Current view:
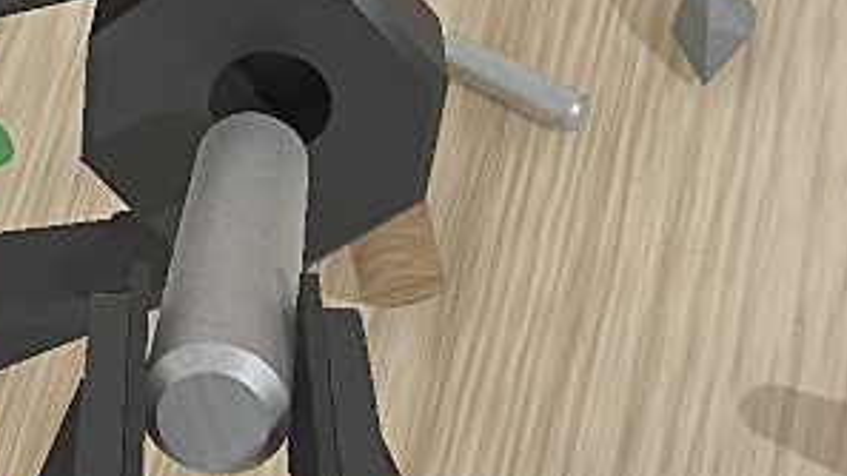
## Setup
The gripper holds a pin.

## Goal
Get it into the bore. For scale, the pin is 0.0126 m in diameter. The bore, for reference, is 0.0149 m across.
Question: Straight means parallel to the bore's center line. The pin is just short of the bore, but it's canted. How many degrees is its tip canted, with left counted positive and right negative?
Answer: -2.4°
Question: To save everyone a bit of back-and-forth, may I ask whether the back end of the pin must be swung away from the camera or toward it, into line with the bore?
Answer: Away
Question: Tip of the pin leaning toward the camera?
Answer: No
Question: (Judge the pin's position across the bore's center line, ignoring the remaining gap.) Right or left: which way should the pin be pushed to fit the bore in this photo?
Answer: It should be pushed to the right.
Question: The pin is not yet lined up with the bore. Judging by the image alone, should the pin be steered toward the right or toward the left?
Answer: Toward the right
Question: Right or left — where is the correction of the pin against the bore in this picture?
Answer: Right
